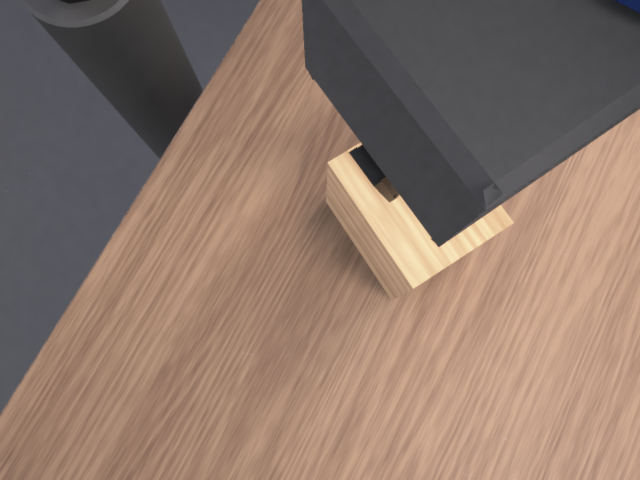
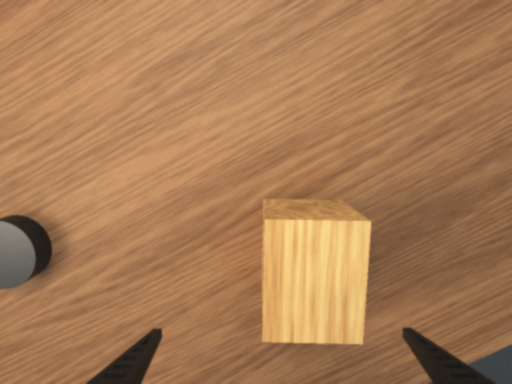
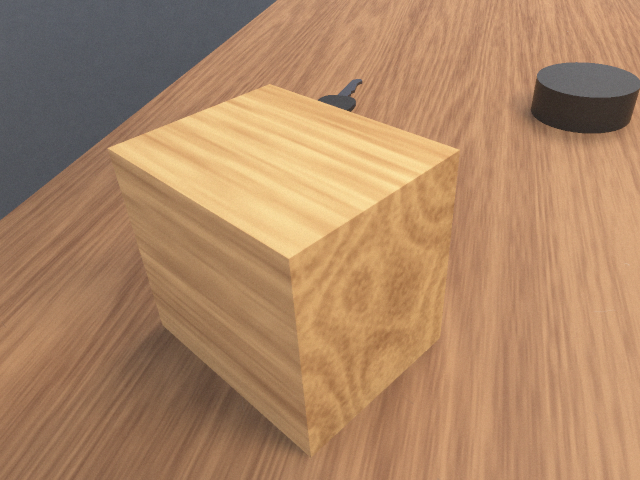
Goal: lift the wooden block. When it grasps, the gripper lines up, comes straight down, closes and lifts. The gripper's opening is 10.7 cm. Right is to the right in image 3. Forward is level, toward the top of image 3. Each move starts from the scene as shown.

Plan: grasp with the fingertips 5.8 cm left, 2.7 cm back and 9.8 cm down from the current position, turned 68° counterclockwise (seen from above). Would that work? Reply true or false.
false

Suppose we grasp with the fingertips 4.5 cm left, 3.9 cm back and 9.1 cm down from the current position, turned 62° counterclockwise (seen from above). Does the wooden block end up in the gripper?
No

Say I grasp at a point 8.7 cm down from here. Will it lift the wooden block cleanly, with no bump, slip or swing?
No

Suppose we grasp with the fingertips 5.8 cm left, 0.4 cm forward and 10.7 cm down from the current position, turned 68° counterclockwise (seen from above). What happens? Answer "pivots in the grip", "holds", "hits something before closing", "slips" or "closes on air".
hits something before closing

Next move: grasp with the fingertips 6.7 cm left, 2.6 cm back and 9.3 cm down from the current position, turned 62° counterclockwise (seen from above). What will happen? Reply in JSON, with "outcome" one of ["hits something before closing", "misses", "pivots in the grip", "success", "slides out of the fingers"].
{"outcome": "slides out of the fingers"}

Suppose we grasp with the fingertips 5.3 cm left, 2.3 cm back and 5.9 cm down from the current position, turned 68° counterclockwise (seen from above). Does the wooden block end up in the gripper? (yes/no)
no
